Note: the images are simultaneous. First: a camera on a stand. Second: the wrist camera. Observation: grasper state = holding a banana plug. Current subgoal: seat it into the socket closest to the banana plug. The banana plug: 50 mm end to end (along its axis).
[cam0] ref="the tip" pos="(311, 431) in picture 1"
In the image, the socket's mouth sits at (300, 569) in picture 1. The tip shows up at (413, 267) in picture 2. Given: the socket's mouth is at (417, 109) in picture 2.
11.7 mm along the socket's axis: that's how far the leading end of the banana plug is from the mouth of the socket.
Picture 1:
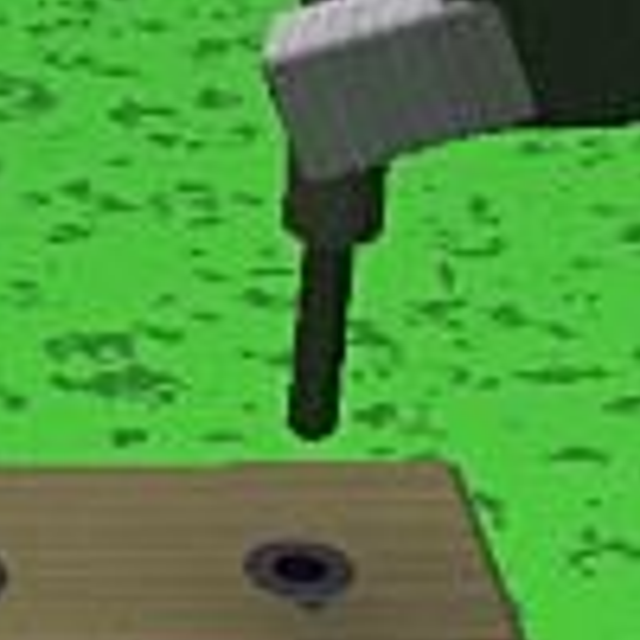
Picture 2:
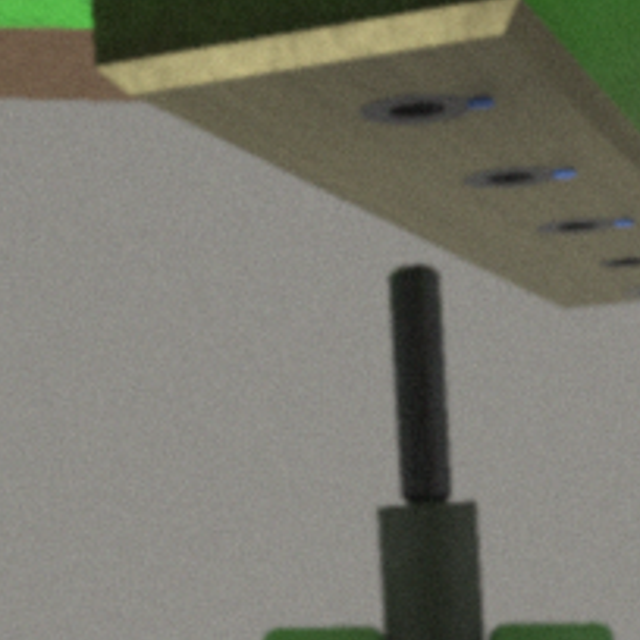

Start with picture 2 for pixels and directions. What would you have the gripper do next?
Shift the banana plug 1 mm right. Then slide it straight in.
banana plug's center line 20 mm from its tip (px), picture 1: (334, 201)
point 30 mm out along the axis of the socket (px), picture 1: (334, 227)
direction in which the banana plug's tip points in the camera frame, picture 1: [-0.08, 0.90, 0.42]
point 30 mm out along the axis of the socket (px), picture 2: (439, 506)
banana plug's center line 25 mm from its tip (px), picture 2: (432, 595)
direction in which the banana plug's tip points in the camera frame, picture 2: [-0.06, -1.00, -0.05]
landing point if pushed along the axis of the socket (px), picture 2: (404, 111)
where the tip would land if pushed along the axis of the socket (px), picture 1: (297, 562)

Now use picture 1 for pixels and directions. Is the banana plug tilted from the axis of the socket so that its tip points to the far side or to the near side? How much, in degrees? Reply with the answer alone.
0°
